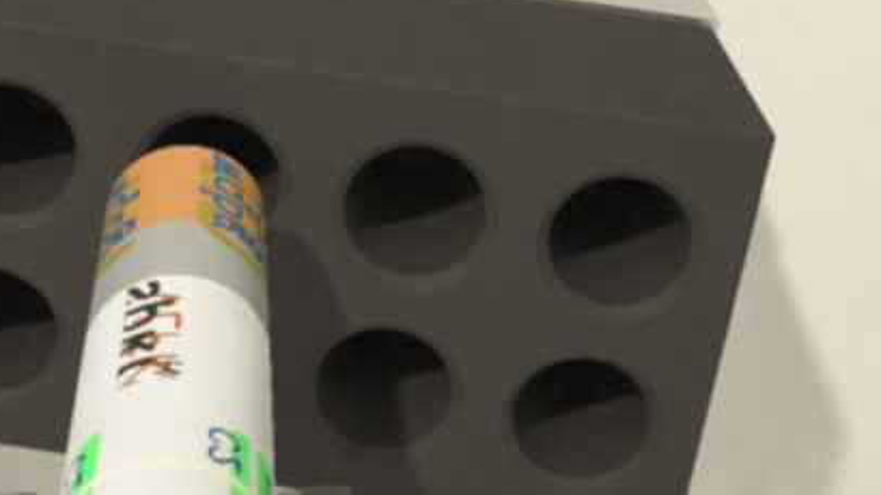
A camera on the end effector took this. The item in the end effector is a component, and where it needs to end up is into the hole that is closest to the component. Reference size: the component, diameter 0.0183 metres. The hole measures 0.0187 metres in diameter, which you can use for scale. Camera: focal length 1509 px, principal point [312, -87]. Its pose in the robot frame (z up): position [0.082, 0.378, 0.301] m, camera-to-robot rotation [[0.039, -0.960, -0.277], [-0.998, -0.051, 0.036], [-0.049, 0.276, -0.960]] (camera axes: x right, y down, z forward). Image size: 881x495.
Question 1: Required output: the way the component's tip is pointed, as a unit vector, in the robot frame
[0.02, 0.10, -0.99]
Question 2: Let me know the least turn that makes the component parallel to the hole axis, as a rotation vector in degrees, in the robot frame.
[-6, 1, 0]
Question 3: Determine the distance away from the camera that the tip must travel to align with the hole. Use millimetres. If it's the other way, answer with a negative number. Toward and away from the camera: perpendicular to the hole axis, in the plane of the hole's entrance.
5
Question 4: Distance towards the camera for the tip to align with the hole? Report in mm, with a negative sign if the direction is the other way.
-5
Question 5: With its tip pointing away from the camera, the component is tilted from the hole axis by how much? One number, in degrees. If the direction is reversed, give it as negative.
0
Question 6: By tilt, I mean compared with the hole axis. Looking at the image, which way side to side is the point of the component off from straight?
Left
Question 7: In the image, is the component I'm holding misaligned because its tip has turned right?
No
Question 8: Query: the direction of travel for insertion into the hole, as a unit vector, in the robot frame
[0.00, 0.00, -1.00]
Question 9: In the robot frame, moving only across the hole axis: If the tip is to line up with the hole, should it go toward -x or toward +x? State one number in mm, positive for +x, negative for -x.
-5
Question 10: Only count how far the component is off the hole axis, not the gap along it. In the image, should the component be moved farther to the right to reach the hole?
Yes
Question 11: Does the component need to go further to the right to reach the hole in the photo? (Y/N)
Y
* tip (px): [186, 215]
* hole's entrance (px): [208, 186]
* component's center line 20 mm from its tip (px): [180, 309]
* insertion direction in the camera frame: [0.05, -0.28, 0.96]
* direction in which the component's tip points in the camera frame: [-0.05, -0.30, 0.95]
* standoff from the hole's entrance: 18 mm
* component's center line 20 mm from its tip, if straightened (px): [161, 304]
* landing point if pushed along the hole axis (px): [204, 148]
